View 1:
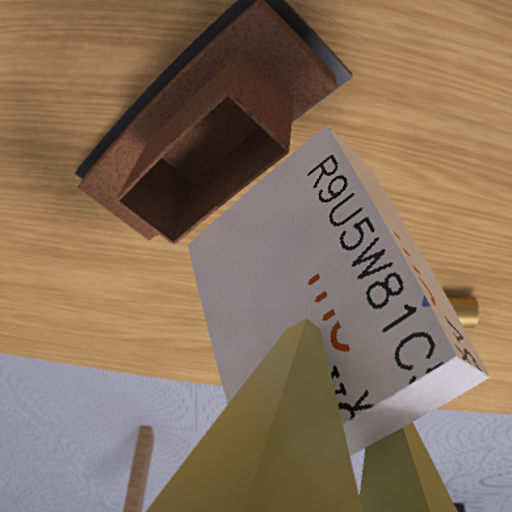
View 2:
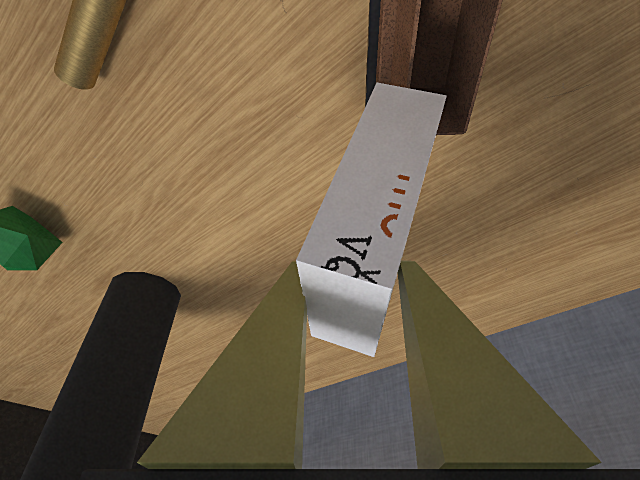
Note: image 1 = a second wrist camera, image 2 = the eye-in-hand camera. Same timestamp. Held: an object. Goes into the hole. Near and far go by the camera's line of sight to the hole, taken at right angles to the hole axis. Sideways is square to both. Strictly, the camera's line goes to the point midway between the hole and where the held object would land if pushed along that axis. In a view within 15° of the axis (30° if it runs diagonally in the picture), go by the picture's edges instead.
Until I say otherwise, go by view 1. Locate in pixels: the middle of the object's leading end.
(277, 204)
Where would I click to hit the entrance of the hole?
(196, 176)
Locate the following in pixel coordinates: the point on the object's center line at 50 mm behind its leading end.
(336, 348)
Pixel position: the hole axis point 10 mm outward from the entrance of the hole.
(190, 192)
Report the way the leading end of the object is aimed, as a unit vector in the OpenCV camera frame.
[-0.32, -0.81, 0.50]
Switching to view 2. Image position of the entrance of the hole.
(446, 67)
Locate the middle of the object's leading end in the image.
(400, 149)
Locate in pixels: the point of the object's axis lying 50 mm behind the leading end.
(363, 256)
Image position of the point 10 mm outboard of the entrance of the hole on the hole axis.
(452, 80)
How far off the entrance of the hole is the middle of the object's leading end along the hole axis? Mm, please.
19.3 mm
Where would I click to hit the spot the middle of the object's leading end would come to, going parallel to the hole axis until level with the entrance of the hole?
(394, 121)
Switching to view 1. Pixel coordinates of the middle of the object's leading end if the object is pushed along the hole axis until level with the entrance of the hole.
(281, 170)
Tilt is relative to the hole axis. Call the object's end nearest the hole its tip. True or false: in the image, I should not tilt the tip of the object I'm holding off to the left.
True
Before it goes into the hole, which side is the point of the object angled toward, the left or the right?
It's angled toward the left.
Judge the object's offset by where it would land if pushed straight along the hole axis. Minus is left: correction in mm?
-26.6 mm
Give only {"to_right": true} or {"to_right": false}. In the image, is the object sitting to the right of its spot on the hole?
{"to_right": true}
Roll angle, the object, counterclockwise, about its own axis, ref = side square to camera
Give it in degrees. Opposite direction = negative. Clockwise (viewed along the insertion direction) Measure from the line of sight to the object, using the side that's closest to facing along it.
24
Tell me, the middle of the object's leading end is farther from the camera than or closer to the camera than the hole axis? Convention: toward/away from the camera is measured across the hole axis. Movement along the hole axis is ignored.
closer
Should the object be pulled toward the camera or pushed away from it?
pushed
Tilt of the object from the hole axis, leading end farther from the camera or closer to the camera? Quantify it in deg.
closer, 4°
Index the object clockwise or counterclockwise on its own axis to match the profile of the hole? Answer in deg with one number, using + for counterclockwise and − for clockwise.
2
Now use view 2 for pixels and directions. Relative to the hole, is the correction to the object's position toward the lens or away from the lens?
Toward the lens
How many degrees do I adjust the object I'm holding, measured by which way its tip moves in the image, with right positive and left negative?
-21°
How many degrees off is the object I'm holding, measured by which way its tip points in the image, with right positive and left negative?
21°
